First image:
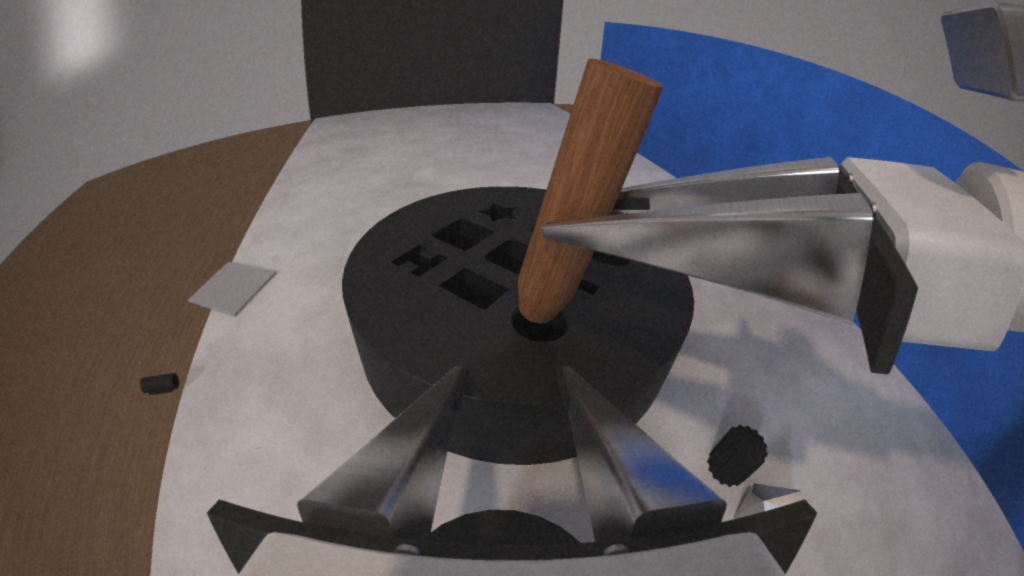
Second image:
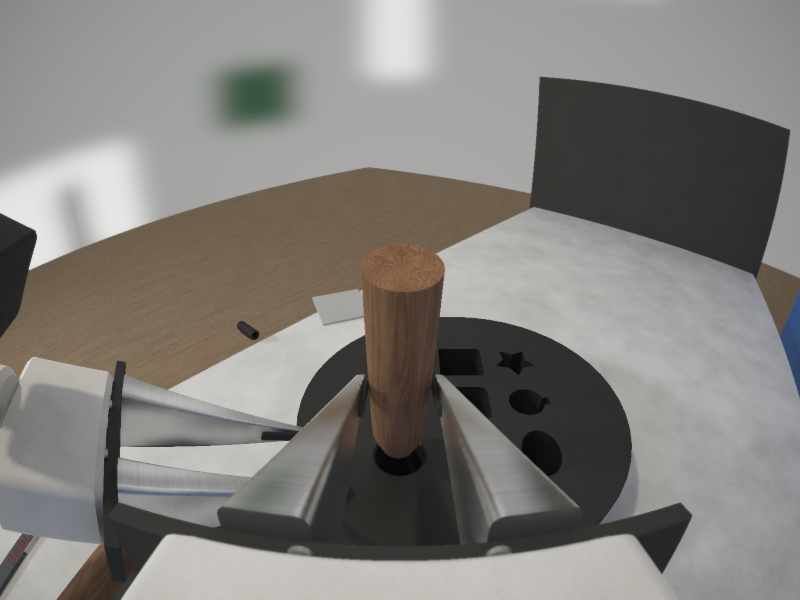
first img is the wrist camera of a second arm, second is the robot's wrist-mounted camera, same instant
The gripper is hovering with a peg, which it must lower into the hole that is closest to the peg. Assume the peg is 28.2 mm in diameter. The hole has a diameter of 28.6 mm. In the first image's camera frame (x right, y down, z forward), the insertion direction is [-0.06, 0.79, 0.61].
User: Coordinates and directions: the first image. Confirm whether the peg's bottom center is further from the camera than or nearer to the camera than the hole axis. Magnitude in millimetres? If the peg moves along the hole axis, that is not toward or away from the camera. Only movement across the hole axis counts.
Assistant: Further, 0.2 mm

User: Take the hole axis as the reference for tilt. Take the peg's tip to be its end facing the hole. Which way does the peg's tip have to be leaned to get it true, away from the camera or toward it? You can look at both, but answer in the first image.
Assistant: Toward

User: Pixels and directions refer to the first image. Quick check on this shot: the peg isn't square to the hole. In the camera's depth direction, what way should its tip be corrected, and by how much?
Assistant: Toward the camera, 4°

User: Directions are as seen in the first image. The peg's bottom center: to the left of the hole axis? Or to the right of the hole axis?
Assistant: Left

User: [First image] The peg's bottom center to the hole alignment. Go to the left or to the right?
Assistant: Right

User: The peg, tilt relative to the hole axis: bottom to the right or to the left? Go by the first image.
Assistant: Left
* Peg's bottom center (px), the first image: (537, 309)
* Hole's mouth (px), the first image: (540, 320)
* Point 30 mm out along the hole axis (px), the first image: (546, 274)
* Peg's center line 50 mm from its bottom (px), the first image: (567, 230)
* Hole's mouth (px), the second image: (399, 454)
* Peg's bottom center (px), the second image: (398, 443)
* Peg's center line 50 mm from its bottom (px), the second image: (399, 393)
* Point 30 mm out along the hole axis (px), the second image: (399, 420)
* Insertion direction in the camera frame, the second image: [0.00, 0.88, 0.48]
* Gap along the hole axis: 7.4 mm
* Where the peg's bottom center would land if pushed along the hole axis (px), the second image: (398, 451)
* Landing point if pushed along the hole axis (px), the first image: (535, 319)

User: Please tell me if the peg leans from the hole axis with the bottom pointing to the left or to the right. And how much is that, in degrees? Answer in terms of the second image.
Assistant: Left, 1°

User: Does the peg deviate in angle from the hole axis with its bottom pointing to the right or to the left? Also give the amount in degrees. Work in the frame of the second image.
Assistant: Left, 1°
